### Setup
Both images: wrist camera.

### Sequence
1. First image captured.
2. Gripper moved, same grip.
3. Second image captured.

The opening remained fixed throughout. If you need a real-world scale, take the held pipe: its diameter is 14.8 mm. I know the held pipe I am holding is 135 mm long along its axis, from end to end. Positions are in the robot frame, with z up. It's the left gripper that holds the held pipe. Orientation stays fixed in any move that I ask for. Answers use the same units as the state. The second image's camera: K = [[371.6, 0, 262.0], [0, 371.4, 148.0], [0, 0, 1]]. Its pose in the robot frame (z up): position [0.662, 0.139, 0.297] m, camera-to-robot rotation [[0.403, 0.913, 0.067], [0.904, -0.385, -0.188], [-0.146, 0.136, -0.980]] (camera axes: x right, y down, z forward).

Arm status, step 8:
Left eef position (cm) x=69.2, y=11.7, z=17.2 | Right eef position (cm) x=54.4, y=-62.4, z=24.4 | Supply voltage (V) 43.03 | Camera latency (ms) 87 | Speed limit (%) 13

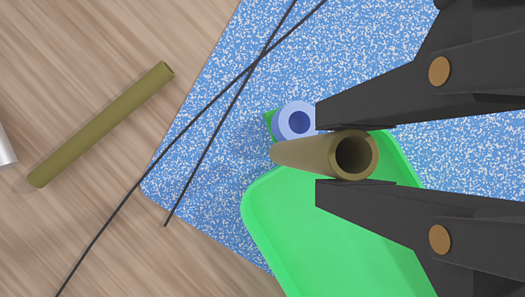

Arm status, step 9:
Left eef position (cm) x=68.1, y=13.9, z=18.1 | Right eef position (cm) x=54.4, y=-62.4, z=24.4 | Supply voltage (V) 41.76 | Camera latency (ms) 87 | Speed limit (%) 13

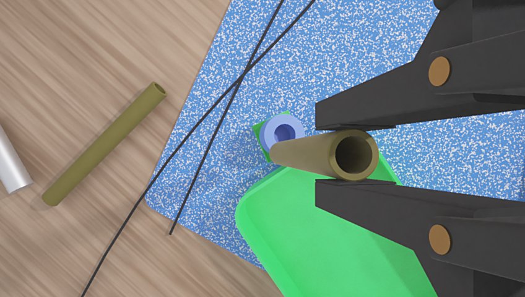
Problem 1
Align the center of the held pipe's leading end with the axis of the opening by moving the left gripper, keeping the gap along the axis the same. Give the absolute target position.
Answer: x=67.3, y=15.1, z=17.7

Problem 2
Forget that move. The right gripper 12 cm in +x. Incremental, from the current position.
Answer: x=12.0, y=0.0, z=0.0

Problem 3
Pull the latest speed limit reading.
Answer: 13%
